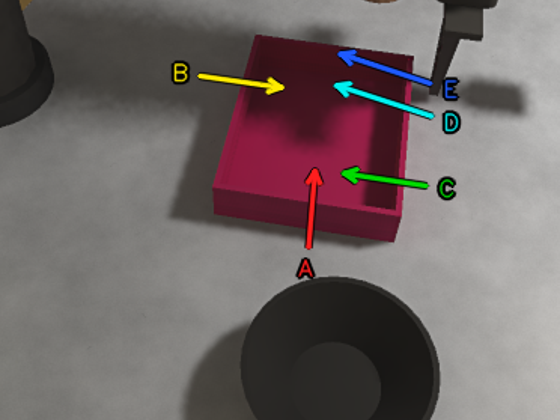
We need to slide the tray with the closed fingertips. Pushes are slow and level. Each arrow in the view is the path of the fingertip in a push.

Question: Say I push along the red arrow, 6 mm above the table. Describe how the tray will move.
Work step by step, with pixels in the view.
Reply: The push goes from (308, 246) to (315, 170).
In the view, it goes mostly up.
The center of mass is at (319, 136).
The push's line passes through the center of mass.
Pushing up, through the center of mass, slides it with almost no turn.
Answer: It slides along with almost no turn.
